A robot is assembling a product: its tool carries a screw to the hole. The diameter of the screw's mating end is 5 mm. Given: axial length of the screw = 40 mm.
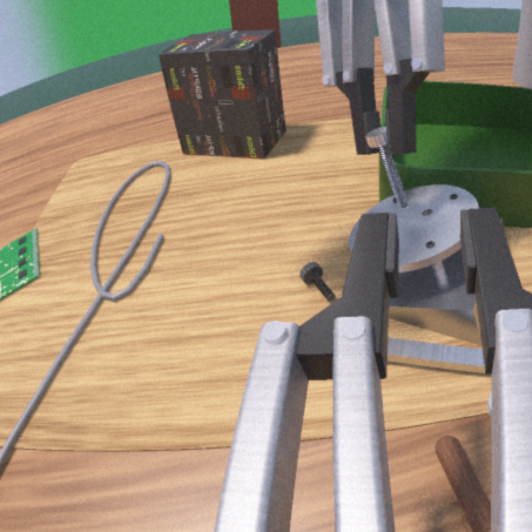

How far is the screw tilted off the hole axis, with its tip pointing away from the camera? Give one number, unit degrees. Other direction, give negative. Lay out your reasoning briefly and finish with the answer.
Tip at (404, 207)
30 mm back along its center line: (384, 151)
If it were straight, that would be at (384, 152)
The difference has a component of 1.4 px further from the camera
At about 0.82 px/mm, that's 1.4 / 0.82 = 1.7 mm
Its rear end leans asin(1.7 / 30) = 3° that way, so its tip points nearer to the camera
Answer: -3
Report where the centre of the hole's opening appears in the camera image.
(427, 212)
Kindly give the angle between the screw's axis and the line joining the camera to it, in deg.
64°
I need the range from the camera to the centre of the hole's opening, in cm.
22.3 cm
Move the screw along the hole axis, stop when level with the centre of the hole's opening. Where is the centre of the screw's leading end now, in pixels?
(408, 219)
